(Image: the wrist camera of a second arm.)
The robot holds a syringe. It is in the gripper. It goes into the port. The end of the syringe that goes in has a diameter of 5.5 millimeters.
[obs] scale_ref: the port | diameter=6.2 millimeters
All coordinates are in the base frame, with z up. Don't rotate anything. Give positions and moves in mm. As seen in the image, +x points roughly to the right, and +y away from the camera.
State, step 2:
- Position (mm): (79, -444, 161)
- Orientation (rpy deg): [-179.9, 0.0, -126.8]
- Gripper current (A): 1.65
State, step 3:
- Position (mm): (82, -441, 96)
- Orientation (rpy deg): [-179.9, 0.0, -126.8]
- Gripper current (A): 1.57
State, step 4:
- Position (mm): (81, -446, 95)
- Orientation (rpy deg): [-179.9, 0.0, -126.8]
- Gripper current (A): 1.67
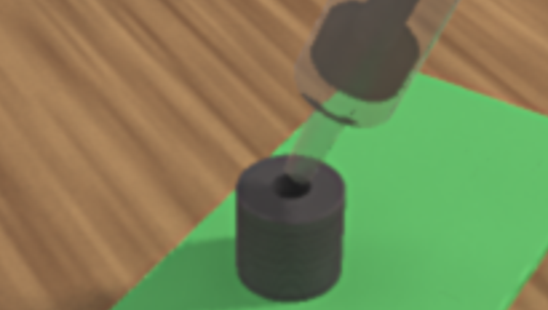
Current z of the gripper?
95 mm
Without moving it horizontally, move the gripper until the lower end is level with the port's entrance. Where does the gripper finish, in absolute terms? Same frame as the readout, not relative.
(81, -446, 91)
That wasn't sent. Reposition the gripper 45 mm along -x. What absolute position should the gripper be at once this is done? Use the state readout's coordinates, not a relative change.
(36, -446, 95)
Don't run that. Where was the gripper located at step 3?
(82, -441, 96)
